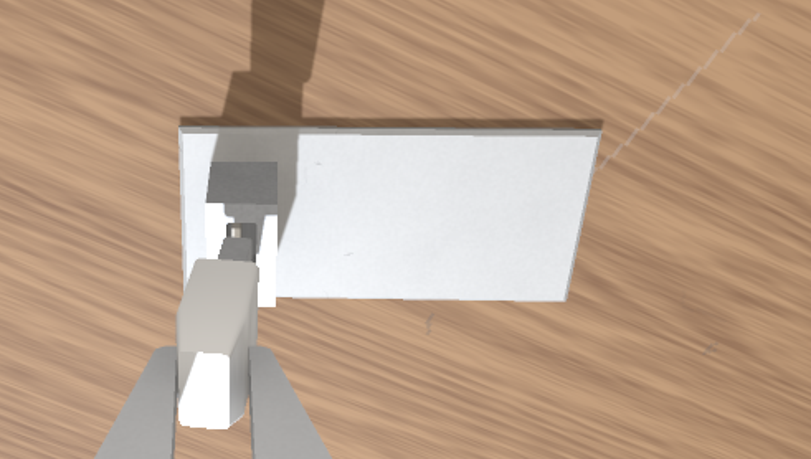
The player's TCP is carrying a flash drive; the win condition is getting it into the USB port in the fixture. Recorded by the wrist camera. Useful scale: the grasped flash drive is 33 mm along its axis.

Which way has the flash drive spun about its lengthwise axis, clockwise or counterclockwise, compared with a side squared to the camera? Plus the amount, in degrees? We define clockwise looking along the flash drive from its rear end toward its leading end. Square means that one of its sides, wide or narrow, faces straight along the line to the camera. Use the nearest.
counterclockwise, 12.7°
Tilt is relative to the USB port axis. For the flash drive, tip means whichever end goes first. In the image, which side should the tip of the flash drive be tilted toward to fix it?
Left
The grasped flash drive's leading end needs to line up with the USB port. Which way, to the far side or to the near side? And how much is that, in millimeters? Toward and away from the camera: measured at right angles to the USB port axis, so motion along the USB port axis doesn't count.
far side, 1.0 mm
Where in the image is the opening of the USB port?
(241,256)
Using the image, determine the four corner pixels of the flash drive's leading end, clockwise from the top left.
(223,235), (252,237), (250,303), (223,301)
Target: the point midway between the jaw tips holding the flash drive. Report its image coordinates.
(213,360)
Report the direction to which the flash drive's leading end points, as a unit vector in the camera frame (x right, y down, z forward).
[0.15, -0.56, 0.82]
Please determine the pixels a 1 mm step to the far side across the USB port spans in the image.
5.3
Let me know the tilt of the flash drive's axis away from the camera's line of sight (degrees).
30.1°
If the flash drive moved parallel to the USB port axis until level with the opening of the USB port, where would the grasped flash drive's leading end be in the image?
(238,251)
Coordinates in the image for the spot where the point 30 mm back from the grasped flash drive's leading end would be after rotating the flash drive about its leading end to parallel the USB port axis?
(230,378)
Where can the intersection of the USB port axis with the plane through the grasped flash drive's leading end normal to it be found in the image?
(240,275)
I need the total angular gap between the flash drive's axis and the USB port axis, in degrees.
6.0°
